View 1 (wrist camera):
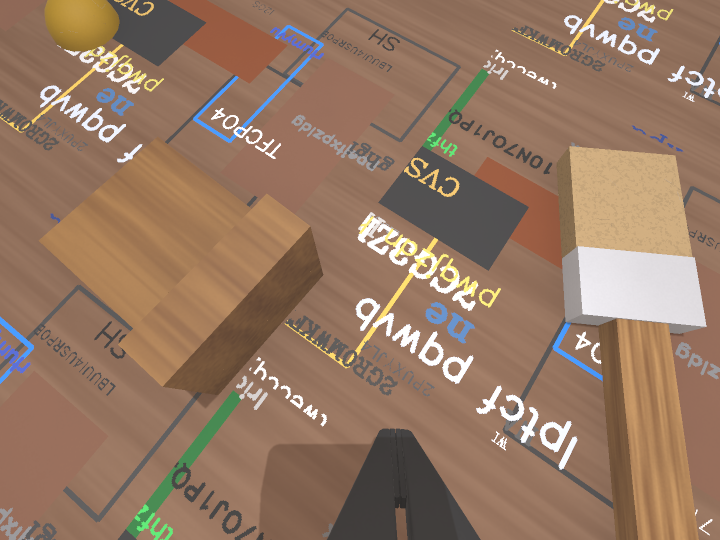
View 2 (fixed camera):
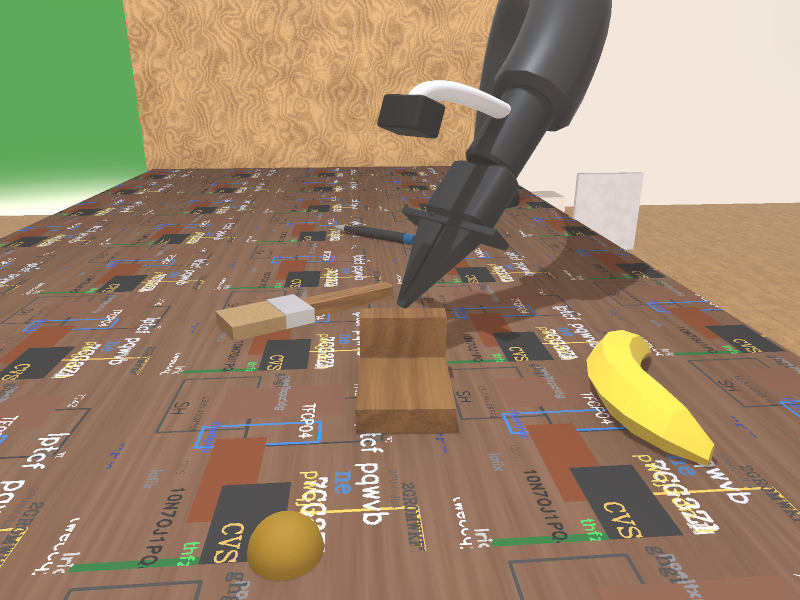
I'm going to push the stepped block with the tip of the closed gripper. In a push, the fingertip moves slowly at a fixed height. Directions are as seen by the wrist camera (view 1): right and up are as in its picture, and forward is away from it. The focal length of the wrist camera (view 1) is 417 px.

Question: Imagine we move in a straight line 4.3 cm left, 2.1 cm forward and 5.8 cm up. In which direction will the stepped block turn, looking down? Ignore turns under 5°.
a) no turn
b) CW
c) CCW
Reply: c
